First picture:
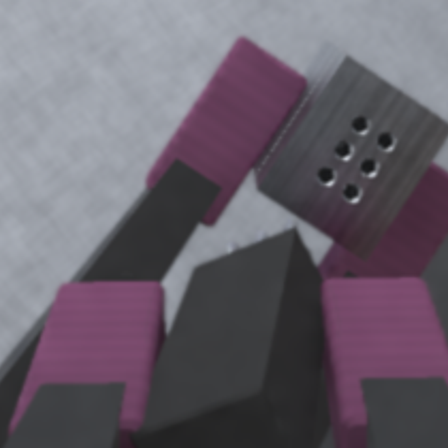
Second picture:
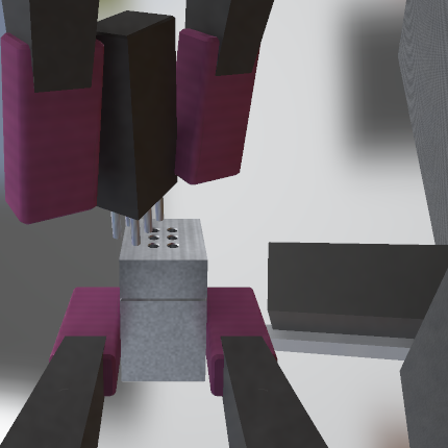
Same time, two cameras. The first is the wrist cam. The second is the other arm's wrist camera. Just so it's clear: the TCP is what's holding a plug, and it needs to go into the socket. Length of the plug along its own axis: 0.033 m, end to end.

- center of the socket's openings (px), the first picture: (356, 158)
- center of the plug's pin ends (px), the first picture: (269, 249)
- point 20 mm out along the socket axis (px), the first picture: (383, 199)
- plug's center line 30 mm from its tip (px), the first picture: (223, 431)
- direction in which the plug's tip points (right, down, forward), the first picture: [0.12, -0.21, 0.97]
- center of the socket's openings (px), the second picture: (163, 237)
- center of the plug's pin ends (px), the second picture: (139, 227)
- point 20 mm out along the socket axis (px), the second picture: (163, 133)
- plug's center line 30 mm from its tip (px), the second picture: (128, 44)
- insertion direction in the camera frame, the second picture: [0.00, 0.98, 0.21]
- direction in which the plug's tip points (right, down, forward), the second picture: [0.03, 0.89, 0.45]
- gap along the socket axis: 7.3 mm
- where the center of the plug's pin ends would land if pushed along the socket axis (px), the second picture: (139, 269)
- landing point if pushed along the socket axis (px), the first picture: (266, 231)
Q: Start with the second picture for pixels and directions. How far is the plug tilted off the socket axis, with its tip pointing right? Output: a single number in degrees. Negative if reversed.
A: +2
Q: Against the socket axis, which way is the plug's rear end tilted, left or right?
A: left
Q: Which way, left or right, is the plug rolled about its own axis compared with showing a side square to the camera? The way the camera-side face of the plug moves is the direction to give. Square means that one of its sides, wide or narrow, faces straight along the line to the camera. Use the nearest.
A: left
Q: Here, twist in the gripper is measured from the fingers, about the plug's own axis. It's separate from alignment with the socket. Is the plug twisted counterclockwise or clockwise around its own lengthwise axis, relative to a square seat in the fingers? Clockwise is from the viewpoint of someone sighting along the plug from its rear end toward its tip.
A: counterclockwise
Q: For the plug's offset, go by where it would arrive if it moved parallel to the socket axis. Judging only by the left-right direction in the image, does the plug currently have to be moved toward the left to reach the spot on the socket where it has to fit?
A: No
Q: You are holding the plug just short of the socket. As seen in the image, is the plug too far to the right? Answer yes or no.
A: No
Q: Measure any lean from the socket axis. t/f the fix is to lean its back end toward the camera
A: false
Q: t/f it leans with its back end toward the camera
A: true
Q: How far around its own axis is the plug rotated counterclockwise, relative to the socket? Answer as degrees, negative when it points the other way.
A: -31
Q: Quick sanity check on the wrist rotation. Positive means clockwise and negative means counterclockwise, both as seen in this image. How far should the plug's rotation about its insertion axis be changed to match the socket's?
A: -31°
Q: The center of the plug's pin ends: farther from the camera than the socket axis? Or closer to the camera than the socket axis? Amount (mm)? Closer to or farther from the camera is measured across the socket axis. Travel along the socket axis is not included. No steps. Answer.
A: closer, 12.4 mm
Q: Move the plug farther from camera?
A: Yes
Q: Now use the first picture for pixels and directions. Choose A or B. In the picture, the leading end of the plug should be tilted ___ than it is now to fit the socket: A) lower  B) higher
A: A
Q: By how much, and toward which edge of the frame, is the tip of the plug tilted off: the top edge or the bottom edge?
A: 11° toward the top edge
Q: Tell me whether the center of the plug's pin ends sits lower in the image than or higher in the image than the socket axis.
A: lower
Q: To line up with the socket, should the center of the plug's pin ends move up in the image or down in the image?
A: up
